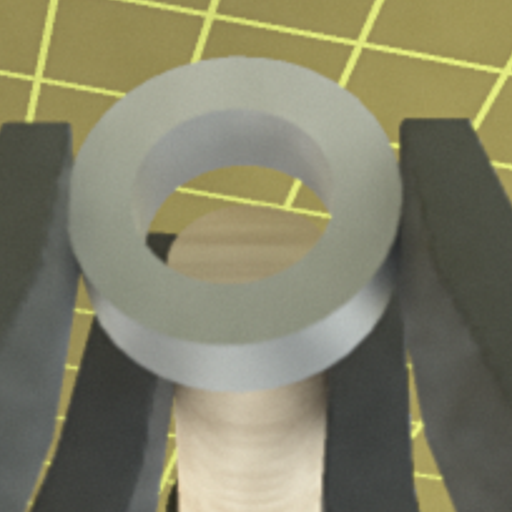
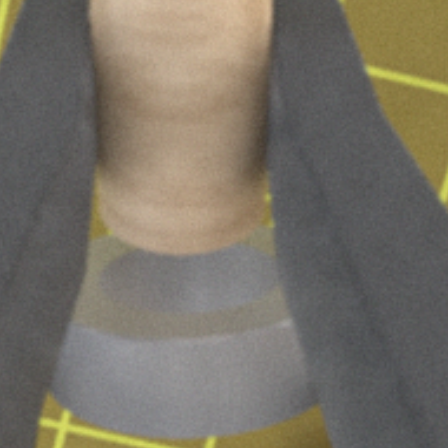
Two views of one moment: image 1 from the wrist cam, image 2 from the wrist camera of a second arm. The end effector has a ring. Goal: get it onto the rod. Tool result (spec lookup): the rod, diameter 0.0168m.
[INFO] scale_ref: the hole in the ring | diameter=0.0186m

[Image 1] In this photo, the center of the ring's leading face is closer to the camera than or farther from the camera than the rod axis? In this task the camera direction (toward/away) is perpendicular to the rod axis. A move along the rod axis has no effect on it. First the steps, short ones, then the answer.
Image 1: leading end at (240, 247), rod at (251, 263)
Image 2: leading end at (190, 274), rod at (182, 203)
Let g be the gap along the axis, d the offset away from image 1's camera, and s the offset to the right in image 1
s ≈ -1.1 mm
In image 1 it looks 1.5 mm out along the axis: 0.69 g + 0.72 d = 1.5
In image 2 it looks 7.2 mm out along the axis: 0.81 g - 0.58 d - 0.06 s = 7.2
Solving: g = 6.1 mm, d = -3.8 mm
=> closer

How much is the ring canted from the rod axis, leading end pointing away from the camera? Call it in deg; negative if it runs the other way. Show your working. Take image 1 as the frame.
If it were straight, the ring would be seen about 44° from end-on
It's seen about 30° from end-on
Its back end leans 44 - 30 = 14° closer to the camera, so its leading end points farther from the camera
=> +14

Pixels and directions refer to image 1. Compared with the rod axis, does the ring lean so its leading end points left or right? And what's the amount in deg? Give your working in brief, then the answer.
Leading end at (240, 247)
10 mm back along its center line: (232, 193)
If it were straight, that would be at (239, 171)
The difference has a component of 7.3 px left
At about 10.96 px/mm, that's 7.3 / 10.96 = 0.7 mm
Its back end leans asin(0.7 / 10) = 4° that way, so its leading end points right
=> right, 4°
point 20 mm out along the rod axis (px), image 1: (251, 112)
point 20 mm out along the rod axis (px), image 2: (183, 355)
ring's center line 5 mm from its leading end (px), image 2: (192, 320)
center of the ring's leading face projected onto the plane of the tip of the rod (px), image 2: (189, 225)
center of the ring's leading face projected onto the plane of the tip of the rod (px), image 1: (240, 290)
